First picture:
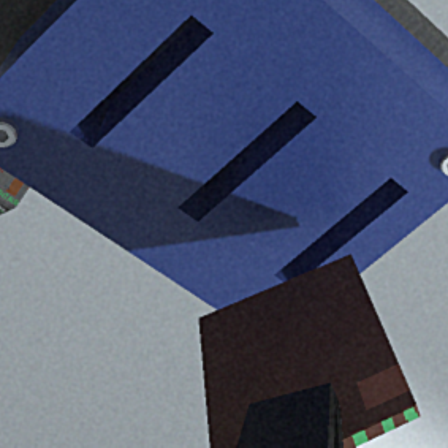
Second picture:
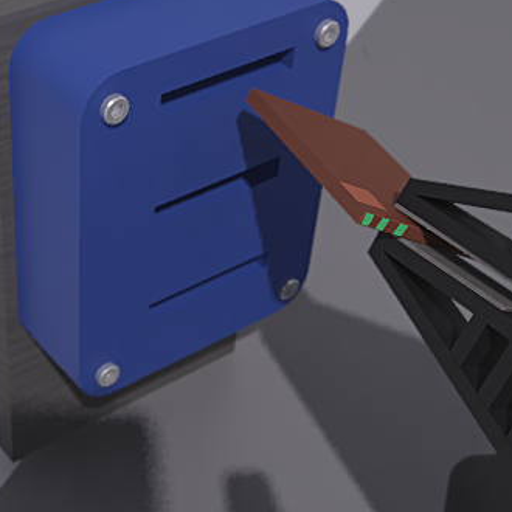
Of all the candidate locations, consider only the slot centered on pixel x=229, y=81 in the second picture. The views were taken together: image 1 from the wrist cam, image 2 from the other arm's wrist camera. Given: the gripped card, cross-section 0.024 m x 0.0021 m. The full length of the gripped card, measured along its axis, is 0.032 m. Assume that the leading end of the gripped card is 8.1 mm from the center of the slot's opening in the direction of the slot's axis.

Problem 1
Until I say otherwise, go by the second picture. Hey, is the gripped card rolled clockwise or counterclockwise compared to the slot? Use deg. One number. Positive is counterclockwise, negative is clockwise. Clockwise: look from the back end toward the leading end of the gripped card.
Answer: -29

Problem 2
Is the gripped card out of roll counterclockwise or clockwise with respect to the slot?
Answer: Clockwise

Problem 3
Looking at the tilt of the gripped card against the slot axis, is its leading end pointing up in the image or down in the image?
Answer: Up

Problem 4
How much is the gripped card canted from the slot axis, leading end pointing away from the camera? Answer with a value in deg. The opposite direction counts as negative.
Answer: +11

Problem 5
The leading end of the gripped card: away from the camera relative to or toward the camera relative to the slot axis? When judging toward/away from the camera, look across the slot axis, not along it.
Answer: Away

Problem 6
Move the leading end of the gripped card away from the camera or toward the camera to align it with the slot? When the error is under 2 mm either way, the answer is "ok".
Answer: Toward
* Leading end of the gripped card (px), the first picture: (278, 290)
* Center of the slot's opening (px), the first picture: (340, 234)
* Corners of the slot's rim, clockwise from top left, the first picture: (273, 275), (390, 177), (408, 192), (292, 288)
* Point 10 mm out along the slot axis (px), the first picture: (343, 281)
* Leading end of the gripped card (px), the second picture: (306, 114)
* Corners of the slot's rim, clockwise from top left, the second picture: (161, 94), (295, 46), (292, 69), (159, 118)
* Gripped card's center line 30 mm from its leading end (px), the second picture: (416, 228)
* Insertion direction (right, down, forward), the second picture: [-0.55, -0.51, 0.66]
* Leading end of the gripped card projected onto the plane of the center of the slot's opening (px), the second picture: (270, 92)
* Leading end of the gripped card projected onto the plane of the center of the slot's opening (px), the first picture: (279, 251)
